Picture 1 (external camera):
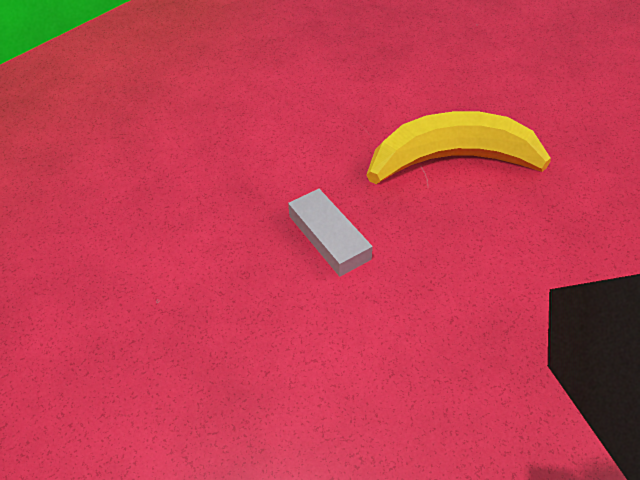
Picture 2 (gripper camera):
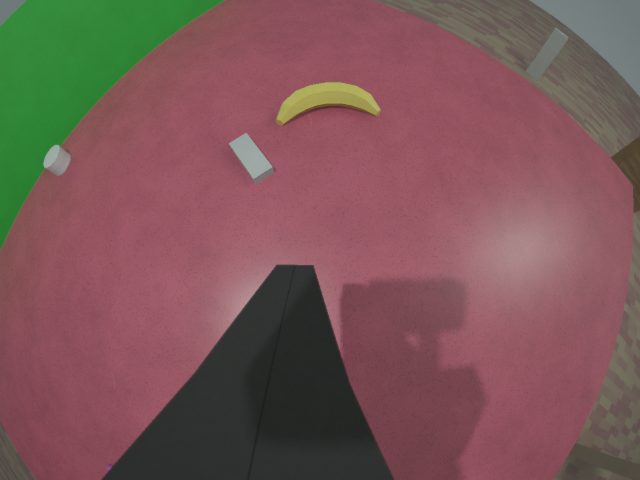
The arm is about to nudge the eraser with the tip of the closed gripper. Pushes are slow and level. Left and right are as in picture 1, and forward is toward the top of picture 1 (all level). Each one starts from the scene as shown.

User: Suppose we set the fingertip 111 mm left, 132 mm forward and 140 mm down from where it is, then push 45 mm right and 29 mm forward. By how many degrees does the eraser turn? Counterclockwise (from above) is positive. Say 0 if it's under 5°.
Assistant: -27

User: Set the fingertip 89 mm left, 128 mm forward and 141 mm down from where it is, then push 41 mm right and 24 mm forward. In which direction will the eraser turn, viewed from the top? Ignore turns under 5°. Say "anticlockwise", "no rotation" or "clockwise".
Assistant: anticlockwise

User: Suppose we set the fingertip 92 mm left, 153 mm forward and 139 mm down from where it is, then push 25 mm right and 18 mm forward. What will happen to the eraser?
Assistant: It slides, and turns clockwise by about 30° (seen from above).

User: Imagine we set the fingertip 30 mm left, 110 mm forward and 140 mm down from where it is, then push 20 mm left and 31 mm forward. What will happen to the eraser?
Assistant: It slides along with almost no turn.

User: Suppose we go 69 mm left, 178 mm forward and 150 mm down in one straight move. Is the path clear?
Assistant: No.

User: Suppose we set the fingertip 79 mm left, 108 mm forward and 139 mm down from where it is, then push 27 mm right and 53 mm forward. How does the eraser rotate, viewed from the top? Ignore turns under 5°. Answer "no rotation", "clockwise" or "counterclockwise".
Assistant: counterclockwise
